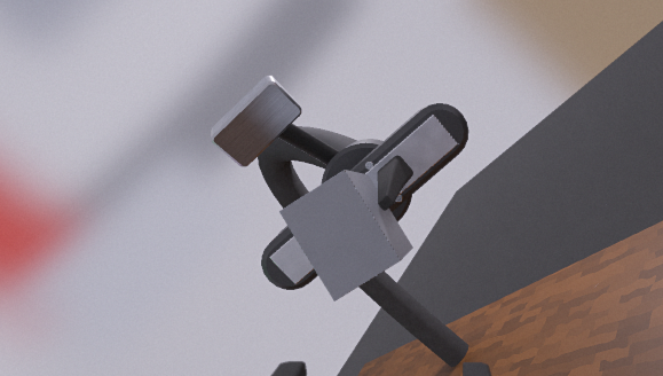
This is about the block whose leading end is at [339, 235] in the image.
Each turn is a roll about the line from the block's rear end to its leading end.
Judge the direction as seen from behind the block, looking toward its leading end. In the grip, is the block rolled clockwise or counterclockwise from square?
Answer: counterclockwise
